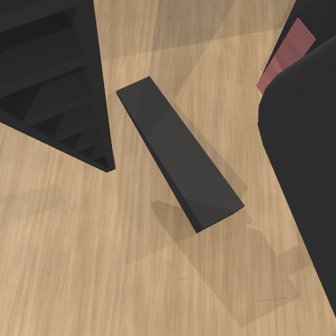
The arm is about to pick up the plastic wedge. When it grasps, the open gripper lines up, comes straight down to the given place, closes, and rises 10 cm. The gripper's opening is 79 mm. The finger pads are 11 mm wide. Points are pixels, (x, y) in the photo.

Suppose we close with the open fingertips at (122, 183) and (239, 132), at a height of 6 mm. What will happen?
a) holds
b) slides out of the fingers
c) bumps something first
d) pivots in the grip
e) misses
a
